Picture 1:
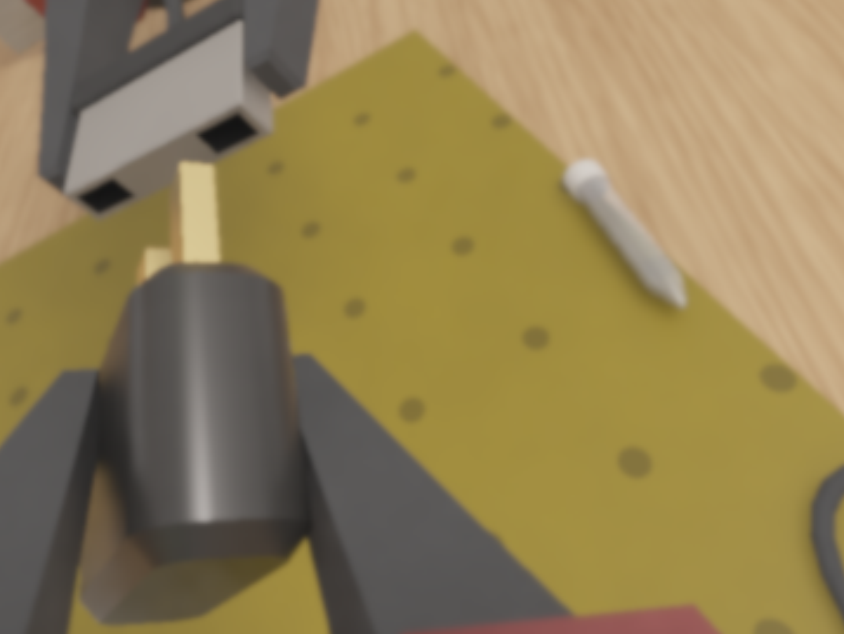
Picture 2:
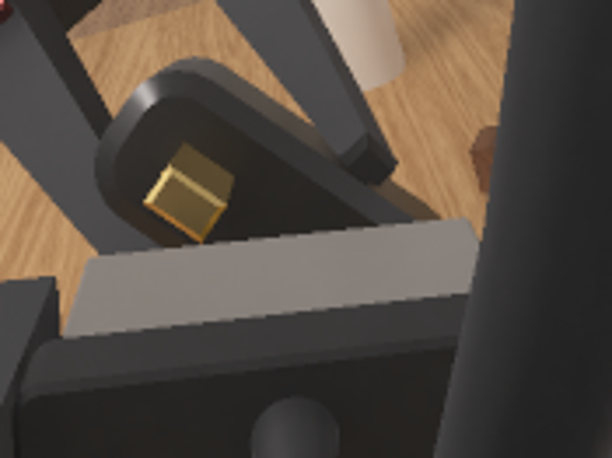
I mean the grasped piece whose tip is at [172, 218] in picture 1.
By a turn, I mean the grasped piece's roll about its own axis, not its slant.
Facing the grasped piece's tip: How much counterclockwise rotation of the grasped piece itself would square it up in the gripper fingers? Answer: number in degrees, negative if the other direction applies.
-14

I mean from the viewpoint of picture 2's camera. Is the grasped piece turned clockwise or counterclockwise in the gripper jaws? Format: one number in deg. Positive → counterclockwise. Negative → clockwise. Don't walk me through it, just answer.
14

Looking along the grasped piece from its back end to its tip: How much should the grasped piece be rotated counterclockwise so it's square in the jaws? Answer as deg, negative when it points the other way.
14

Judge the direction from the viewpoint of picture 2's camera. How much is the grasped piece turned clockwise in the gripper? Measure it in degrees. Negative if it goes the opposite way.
-14
